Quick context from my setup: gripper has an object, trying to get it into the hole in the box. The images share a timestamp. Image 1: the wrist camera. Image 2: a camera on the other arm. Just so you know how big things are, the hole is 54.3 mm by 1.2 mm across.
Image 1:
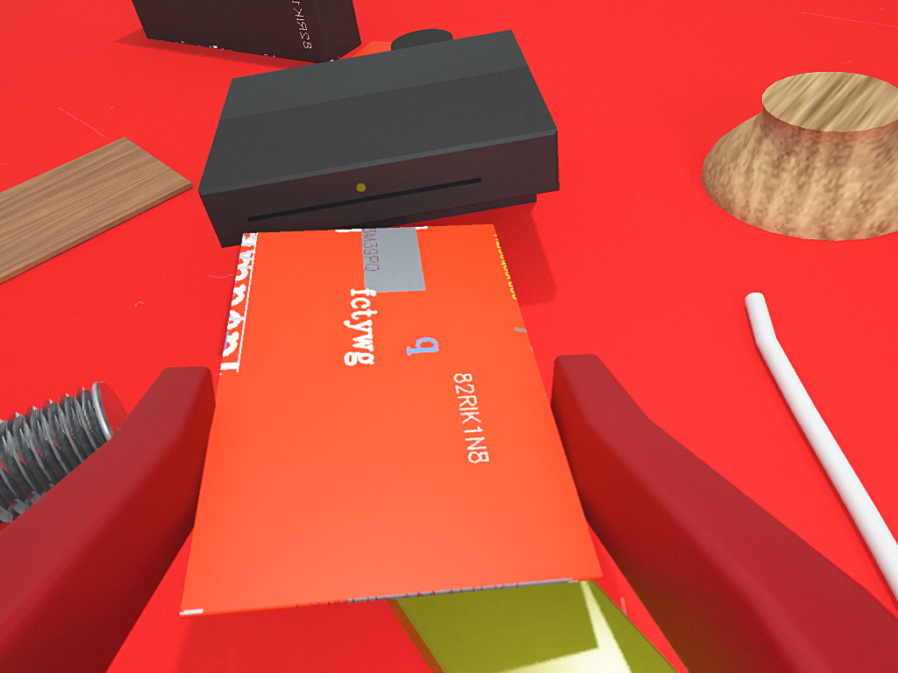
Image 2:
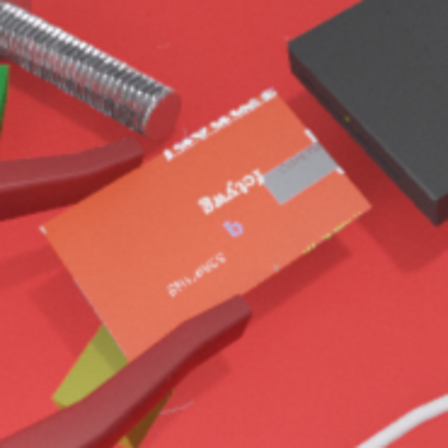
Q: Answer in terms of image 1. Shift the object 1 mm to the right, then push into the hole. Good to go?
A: No. That move goes the wrong way. Turn the object 10 deg anticlockwise, as seen from its back end. Move the object 1 mm to the left. Then push it straight in.
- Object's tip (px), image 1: (370, 229)
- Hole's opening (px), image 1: (364, 199)
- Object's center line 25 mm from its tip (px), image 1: (376, 301)
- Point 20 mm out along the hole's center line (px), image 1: (365, 250)
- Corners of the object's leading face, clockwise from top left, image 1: (250, 232), (486, 223), (486, 227), (250, 236)
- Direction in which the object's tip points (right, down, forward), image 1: [-0.12, -0.65, 0.75]
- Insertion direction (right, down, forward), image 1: [-0.10, -0.66, 0.74]
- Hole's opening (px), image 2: (348, 124)
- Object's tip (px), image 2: (321, 146)
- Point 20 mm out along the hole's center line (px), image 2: (297, 155)
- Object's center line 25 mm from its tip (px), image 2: (257, 186)
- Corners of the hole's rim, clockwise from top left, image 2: (303, 75), (396, 175), (397, 177), (303, 78)
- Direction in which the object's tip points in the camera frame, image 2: [0.79, -0.50, 0.36]
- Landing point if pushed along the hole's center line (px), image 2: (350, 128)
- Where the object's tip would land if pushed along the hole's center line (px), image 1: (369, 201)
